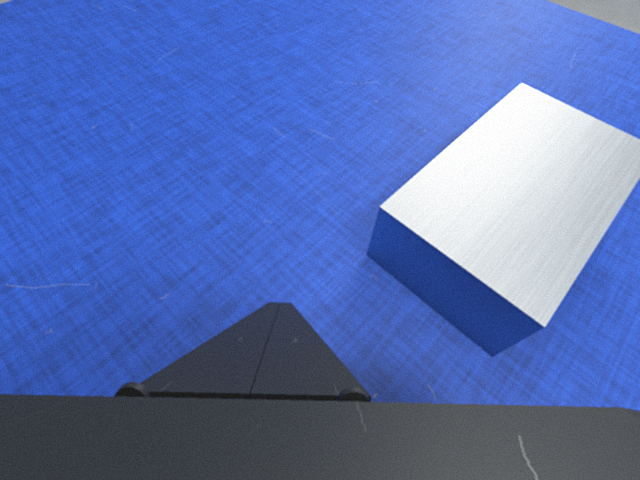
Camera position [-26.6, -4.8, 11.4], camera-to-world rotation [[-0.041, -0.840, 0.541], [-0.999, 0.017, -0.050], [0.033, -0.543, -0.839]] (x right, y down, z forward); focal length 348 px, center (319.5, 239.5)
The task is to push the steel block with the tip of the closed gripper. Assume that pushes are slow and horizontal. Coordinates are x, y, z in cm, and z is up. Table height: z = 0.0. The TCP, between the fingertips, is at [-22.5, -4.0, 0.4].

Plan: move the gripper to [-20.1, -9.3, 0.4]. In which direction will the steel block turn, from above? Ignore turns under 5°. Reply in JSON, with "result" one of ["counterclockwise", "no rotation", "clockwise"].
{"result": "no rotation"}
